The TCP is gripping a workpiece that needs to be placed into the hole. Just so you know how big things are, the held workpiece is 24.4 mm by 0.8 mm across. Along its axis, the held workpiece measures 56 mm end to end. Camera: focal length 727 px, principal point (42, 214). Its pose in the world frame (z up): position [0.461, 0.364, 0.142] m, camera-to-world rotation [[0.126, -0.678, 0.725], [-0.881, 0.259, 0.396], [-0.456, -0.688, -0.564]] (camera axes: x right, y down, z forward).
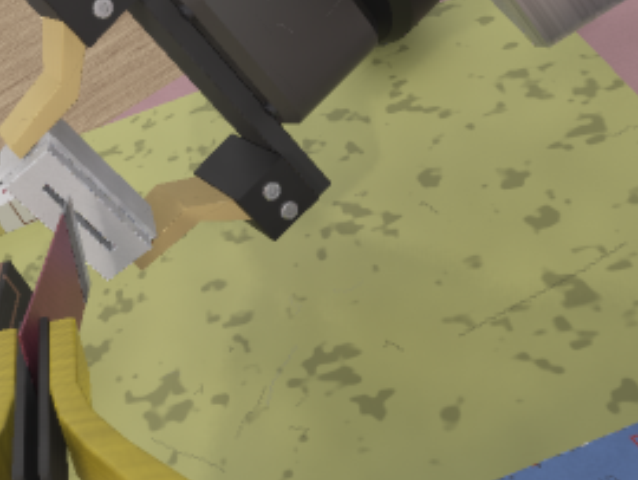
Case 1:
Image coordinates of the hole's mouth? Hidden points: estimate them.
(79, 219)
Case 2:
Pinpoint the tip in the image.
(79, 240)
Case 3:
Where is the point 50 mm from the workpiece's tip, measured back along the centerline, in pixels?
(42, 372)
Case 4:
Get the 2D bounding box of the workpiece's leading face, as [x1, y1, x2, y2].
[67, 195, 90, 283]
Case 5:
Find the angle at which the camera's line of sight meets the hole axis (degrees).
30°
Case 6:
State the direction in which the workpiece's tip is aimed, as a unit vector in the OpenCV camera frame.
[0.18, -0.44, 0.88]
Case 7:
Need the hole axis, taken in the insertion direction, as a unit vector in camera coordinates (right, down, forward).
[0.02, -0.50, 0.87]
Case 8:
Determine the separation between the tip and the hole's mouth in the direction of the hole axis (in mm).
10.7 mm
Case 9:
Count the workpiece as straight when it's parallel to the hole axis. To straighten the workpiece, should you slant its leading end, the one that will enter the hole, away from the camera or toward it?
toward
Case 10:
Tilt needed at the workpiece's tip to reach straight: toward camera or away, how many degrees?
Toward, 4°
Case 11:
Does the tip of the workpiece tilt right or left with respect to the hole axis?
Right
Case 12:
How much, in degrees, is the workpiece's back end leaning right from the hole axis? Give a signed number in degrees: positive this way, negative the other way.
-9
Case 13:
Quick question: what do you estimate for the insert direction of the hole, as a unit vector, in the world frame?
[0.97, 0.20, -0.16]
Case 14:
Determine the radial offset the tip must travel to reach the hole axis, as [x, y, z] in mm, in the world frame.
[0.0, -0.1, -0.3]
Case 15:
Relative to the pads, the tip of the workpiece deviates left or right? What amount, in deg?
Right, 9°
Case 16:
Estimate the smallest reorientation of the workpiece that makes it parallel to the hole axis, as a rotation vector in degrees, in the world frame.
[2, -7, 7]
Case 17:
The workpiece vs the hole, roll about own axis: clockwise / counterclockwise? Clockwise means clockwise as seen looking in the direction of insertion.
Clockwise
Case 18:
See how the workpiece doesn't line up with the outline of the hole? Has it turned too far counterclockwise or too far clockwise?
clockwise
